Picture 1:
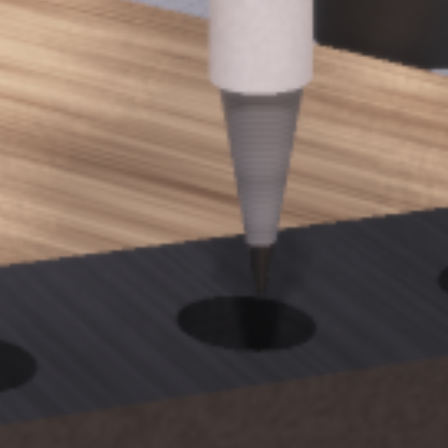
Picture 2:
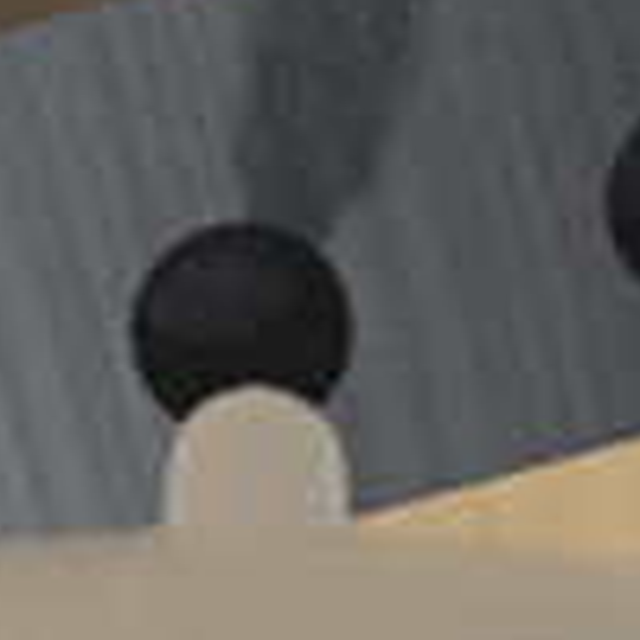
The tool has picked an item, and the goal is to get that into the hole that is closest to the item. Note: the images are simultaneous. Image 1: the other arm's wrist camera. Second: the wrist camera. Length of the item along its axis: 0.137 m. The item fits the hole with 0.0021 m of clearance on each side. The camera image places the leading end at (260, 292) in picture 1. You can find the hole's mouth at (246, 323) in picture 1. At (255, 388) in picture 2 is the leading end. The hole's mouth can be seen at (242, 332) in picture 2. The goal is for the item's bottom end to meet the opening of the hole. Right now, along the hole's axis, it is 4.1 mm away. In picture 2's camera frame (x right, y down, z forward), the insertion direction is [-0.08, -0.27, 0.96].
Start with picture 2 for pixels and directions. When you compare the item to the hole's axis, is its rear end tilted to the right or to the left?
left
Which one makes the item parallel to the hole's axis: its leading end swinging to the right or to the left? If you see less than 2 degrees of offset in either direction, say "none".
left
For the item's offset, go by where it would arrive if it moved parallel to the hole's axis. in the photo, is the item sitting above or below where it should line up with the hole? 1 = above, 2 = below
2
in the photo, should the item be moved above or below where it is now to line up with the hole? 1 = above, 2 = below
1
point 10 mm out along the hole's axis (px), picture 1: (254, 223)
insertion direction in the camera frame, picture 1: [-0.04, 0.88, 0.47]
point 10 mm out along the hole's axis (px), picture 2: (256, 368)
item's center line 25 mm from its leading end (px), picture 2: (255, 493)
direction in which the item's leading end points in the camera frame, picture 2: [0.00, -0.26, 0.96]
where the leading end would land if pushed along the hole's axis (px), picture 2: (250, 373)
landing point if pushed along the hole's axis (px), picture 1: (257, 333)
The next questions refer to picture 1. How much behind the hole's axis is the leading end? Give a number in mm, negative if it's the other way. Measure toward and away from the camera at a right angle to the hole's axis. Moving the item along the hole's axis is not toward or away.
-2.3
